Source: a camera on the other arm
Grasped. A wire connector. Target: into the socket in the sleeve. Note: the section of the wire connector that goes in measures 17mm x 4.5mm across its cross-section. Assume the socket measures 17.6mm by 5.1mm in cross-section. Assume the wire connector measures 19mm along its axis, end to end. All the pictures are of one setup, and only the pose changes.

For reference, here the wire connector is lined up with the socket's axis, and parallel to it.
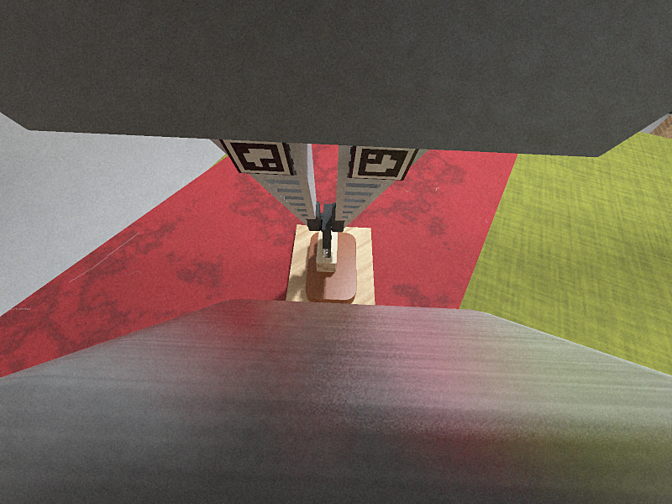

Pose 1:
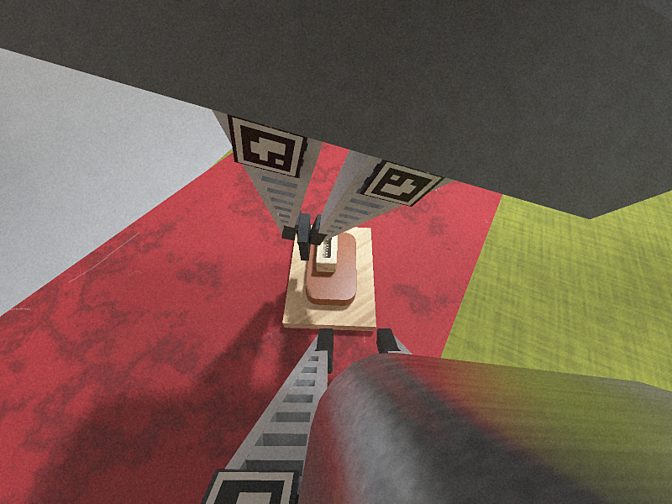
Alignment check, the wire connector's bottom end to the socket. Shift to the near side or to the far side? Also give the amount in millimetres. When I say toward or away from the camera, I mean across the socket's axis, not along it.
far side, 8.9 mm
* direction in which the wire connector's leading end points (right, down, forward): [-0.03, 0.54, 0.84]

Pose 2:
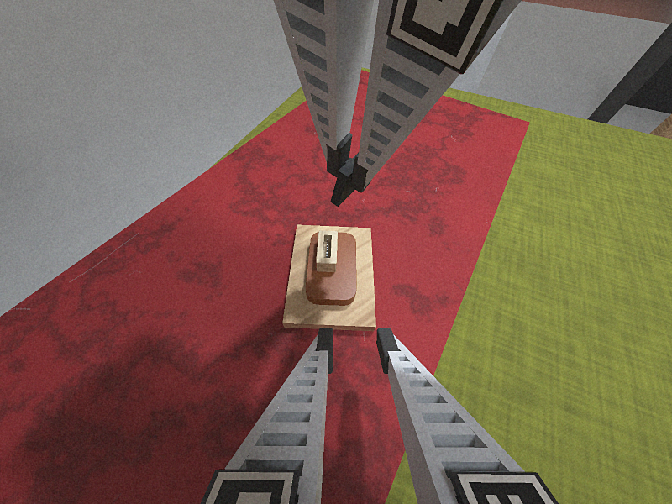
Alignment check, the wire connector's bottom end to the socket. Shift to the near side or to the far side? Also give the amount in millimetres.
near side, 0.3 mm
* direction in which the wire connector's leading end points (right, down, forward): [-0.22, 0.53, 0.82]

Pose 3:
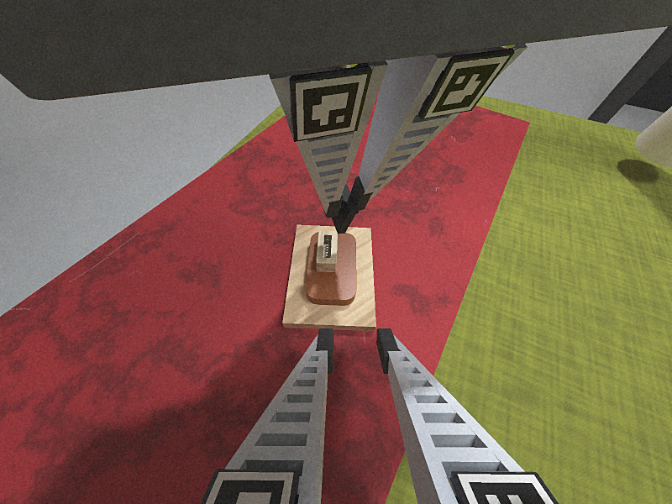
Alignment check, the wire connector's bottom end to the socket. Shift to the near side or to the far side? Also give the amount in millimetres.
near side, 0.3 mm
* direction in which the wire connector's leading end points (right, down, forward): [-0.31, 0.53, 0.79]
